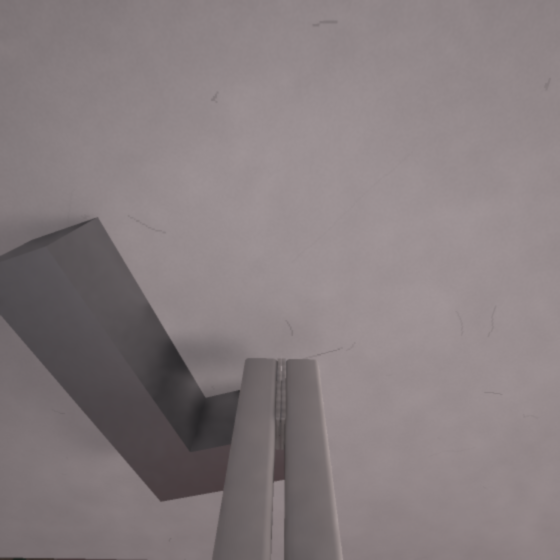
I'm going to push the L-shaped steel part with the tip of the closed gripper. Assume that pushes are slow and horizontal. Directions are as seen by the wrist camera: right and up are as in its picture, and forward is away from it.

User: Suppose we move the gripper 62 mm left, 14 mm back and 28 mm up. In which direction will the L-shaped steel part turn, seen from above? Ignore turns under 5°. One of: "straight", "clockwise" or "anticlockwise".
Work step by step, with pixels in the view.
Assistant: The push goes from (281, 372) to (70, 289).
In the view, it goes mostly left.
The center of mass is at (167, 392). Projected to the push's height, it's at (165, 396).
The push's line passes above the center of mass.
Pushing left, above the center of mass, turns it counterclockwise.
Answer: anticlockwise
